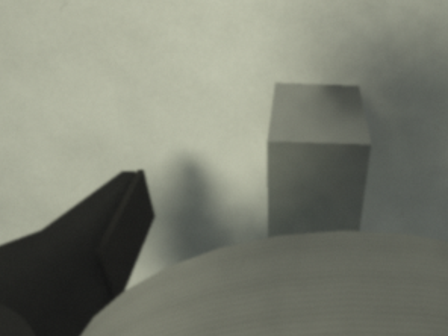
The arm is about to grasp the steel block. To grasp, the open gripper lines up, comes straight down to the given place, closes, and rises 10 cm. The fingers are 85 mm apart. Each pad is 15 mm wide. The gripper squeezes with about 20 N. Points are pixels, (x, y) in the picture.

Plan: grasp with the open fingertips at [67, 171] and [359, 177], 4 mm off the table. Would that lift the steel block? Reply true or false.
false
